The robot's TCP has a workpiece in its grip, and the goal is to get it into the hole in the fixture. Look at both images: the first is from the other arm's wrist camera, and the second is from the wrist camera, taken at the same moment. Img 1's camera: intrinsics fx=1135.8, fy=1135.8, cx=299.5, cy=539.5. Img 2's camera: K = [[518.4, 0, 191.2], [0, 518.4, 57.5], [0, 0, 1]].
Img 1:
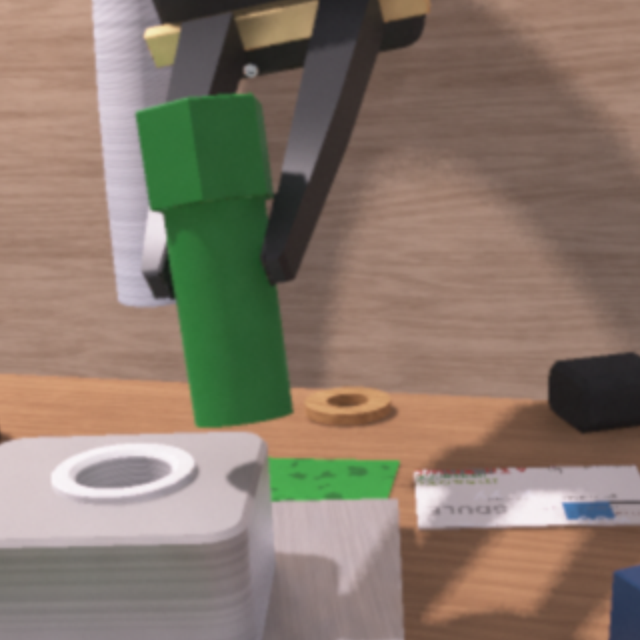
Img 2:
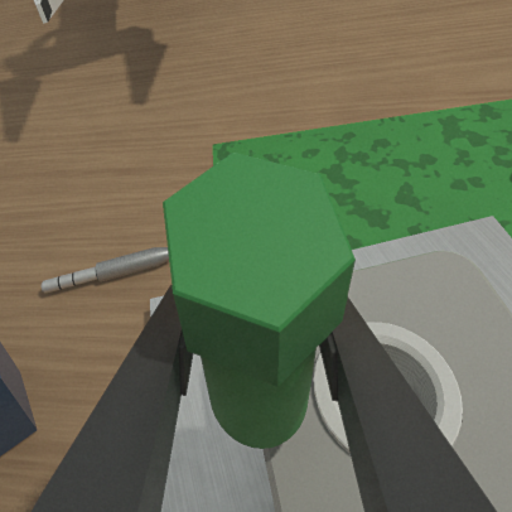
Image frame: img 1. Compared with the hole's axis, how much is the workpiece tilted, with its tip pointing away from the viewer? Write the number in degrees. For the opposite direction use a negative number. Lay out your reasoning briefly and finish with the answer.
If it were straight, the workpiece would be seen about 71° from end-on
It's seen about 83° from end-on
Its back end leans 83 - 71 = 12° away from the viewer, so its tip points toward the viewer
So: -12
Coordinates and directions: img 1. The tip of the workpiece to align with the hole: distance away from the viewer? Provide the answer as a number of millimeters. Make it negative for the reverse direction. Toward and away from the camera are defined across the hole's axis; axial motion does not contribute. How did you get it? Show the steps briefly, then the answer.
Img 1: tip at [244, 418], hole at [123, 468]
Img 2: tip at [257, 388], hole at [384, 386]
Let g be the gap along the axis, d the offset away from img 1's camera, and s the offset to the right in img 1
s ≈ 35.0 mm
In img 1 it looks 9.6 mm out along the axis: 0.94 g + 0.35 d - 0.02 s = 9.6
In img 2 it looks -4.6 mm out along the axis: 0.47 g - 0.75 d - 0.47 s = -4.6
Solving: g = 13.7 mm, d = -7.2 mm
So: 7.2
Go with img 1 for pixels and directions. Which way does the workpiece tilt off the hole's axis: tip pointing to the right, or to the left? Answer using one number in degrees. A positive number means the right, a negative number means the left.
3
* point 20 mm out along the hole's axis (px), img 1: [114, 400]
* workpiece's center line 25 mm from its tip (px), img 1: [231, 327]
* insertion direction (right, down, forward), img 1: [0.05, 0.90, 0.42]
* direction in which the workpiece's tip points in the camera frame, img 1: [0.13, 0.97, 0.22]
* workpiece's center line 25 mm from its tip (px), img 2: [256, 353]
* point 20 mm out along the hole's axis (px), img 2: [382, 346]
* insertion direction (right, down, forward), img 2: [0.21, 0.85, 0.48]
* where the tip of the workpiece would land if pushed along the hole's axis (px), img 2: [264, 414]
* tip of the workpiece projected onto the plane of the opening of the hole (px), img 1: [248, 465]
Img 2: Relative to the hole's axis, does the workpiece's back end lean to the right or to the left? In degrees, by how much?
7 deg right
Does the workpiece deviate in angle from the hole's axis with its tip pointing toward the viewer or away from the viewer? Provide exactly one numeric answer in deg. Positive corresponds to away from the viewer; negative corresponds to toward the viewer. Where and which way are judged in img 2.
11
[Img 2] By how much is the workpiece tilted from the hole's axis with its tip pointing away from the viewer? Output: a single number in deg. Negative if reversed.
11
